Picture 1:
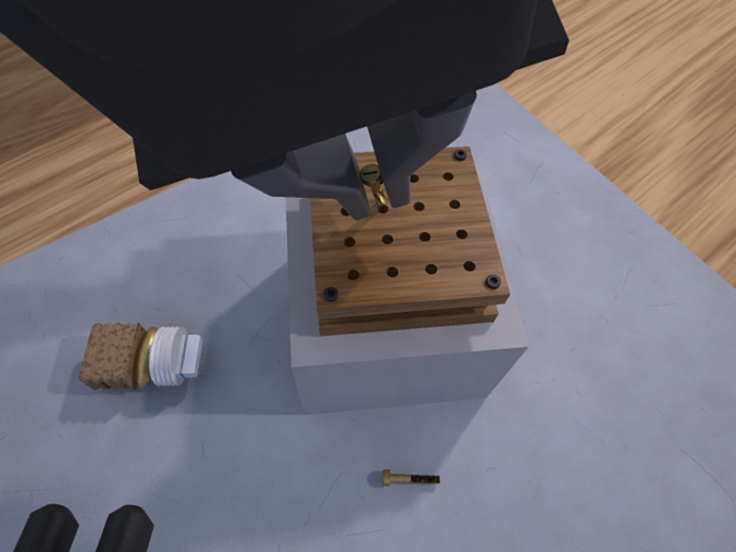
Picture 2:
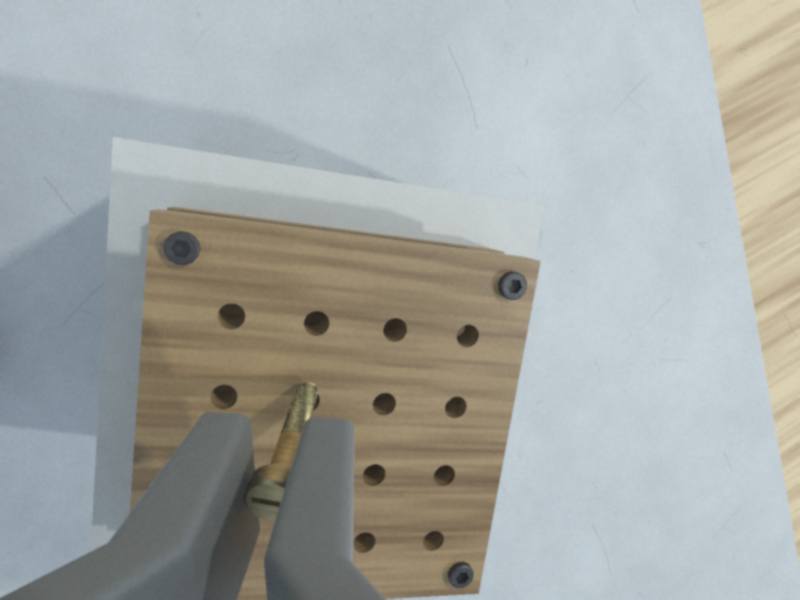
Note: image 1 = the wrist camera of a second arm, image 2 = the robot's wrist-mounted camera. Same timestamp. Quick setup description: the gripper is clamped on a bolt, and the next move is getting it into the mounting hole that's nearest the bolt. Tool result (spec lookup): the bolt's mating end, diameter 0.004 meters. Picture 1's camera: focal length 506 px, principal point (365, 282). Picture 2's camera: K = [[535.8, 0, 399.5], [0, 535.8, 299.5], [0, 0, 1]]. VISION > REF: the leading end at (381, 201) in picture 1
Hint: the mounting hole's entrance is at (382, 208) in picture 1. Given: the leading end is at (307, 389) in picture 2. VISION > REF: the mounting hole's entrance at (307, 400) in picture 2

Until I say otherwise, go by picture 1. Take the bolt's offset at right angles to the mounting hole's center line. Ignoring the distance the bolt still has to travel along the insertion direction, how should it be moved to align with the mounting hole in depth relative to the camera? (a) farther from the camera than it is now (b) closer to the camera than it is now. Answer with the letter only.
b
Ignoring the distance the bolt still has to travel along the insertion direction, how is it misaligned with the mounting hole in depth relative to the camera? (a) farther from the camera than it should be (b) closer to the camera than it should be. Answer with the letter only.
a
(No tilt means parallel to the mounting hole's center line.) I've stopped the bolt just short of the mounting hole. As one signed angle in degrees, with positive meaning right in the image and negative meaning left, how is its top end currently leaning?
-10°
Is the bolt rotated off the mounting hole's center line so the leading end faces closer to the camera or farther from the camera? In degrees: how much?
farther, 18°
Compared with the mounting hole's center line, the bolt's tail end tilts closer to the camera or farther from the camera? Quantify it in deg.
closer, 18°
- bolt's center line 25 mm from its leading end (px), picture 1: (371, 175)
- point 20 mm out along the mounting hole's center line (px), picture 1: (386, 175)
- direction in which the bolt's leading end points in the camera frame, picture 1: [0.17, 0.21, 0.96]
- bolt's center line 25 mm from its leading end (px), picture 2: (274, 490)
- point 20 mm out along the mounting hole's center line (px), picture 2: (317, 449)
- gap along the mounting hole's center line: 1.5 mm
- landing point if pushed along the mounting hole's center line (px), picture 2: (306, 387)
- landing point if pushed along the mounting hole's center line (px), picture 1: (381, 203)
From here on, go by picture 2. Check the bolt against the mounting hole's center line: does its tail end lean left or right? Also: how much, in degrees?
left, 17°
